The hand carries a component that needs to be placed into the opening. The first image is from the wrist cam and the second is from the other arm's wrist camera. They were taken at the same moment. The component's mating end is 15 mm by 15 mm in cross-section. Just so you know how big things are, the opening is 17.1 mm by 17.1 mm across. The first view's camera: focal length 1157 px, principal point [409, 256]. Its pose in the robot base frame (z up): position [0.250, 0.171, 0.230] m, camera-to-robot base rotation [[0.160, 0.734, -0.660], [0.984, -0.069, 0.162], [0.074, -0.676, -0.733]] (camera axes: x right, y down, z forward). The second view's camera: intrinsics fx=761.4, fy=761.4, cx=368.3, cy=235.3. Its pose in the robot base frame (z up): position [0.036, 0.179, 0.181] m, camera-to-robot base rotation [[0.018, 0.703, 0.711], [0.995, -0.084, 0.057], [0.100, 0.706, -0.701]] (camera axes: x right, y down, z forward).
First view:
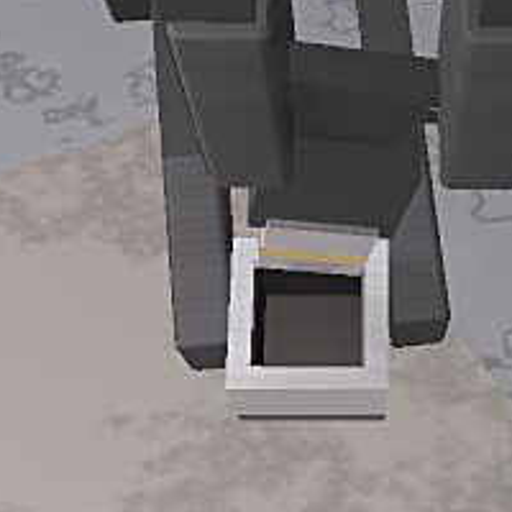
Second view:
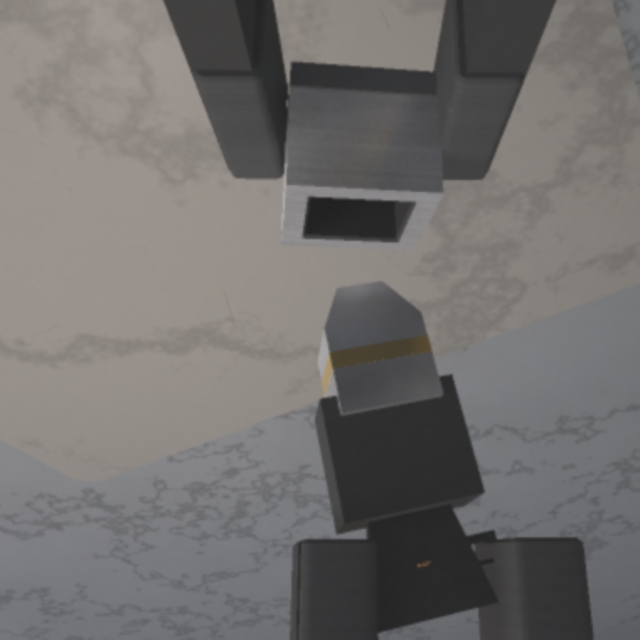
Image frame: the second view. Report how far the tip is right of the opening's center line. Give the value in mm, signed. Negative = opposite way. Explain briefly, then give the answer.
Tip at [357, 293], opening at [356, 221]
Gap along the axis ≈ 15.3 mm
Pushed straight in, it lands at [356, 207]
Its miss has a component of 0.6 px right
Scale that way ≈ 5.77 px/mm
Offset = 0.6 / 5.77 = 0.1 mm
So: 0.1
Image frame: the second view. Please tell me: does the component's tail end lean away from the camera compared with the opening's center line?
No
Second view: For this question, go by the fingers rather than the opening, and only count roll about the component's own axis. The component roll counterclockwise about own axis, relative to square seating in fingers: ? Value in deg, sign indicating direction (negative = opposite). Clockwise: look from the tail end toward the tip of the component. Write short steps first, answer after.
Across its tip, its midline runs from [334, 297] to [379, 290]
Square in the fingers, that would run from [334, 296] to [379, 290]
So it's rolled about 1° counterclockwise
So: 1
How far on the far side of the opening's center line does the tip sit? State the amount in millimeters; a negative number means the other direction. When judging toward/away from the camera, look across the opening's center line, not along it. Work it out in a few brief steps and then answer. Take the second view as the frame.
The second view: tip at [357, 293], opening at [356, 221]
The first view: tip at [301, 246], opening at [308, 312]
Let g be the gap along the axis, d the offset away from the second view's camera, and s the offset to the right in the second view
s ≈ 0.1 mm
In the second view it looks 11.7 mm out along the axis: 0.91 g + 0.4 d = 11.7
In the first view it looks 10.0 mm out along the axis: 0.3 g - 0.95 d - 0.04 s = 10.0
Solving: g = 15.4 mm, d = -5.7 mm
So: -5.7
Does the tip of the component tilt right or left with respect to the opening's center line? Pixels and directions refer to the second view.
Left
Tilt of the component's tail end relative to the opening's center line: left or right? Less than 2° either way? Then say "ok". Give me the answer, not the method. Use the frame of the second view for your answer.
Right
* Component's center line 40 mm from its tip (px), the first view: [351, 107]
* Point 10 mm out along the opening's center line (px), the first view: [305, 293]
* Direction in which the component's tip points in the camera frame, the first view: [-0.24, 0.42, 0.88]
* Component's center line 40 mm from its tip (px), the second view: [417, 553]
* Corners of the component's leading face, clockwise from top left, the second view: [336, 287], [382, 280], [376, 298], [333, 305]
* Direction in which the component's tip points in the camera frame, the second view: [-0.22, -0.87, 0.43]
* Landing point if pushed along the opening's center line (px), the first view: [305, 279]
